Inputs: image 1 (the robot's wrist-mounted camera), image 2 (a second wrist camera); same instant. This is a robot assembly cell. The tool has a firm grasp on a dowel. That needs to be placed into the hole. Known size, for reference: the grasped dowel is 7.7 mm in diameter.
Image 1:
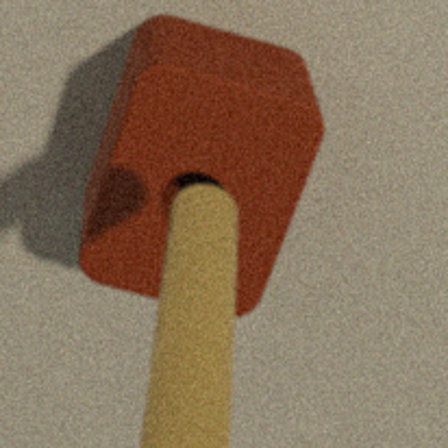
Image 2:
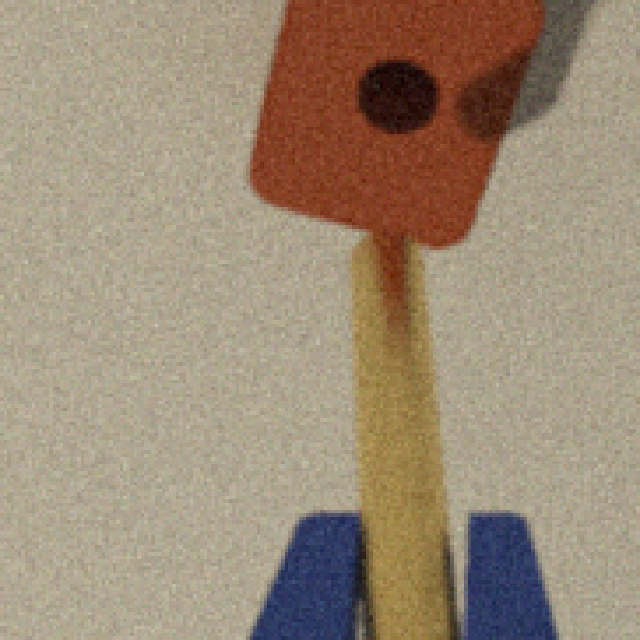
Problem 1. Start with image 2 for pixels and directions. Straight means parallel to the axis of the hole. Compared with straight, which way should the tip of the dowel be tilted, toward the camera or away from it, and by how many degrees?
Toward the camera, 3.1°

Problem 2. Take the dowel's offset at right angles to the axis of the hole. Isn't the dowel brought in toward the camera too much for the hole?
No

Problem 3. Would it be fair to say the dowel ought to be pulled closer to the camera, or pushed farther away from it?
pulled

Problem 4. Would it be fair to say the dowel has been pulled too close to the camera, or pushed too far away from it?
pushed

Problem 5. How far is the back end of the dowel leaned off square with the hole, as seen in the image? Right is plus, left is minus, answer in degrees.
4.7°

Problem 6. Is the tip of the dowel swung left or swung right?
It's swung left.

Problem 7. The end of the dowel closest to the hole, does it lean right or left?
It leans left.
